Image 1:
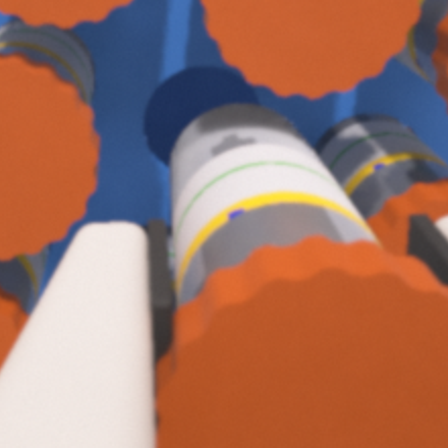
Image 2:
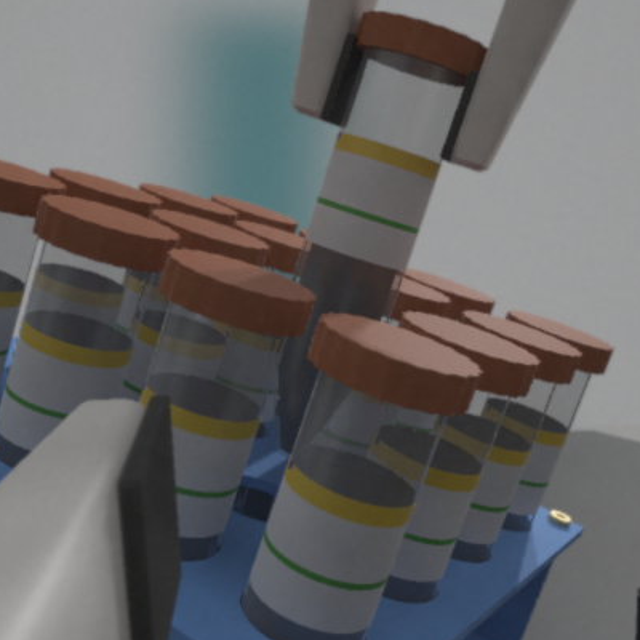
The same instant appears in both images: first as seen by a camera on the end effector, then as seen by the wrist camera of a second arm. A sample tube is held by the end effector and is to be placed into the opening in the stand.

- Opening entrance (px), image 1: (203, 124)
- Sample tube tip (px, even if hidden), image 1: (229, 142)
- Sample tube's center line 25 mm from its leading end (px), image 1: (245, 186)
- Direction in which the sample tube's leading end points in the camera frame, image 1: [0.01, -0.25, 0.97]
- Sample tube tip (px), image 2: (289, 454)
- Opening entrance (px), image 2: (257, 498)
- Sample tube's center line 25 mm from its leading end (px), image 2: (327, 338)
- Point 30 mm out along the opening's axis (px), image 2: (302, 363)
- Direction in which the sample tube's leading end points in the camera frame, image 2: [-0.30, 0.94, 0.14]
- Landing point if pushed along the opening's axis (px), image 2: (272, 504)
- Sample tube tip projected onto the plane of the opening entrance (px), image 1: (223, 123)
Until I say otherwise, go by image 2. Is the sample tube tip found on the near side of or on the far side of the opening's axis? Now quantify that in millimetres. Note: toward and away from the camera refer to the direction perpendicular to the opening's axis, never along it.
Near side, 0.5 mm
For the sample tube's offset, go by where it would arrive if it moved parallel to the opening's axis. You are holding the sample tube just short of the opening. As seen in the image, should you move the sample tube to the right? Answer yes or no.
No
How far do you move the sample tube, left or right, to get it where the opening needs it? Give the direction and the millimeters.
3.4 mm left
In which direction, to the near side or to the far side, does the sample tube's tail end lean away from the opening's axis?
Far side
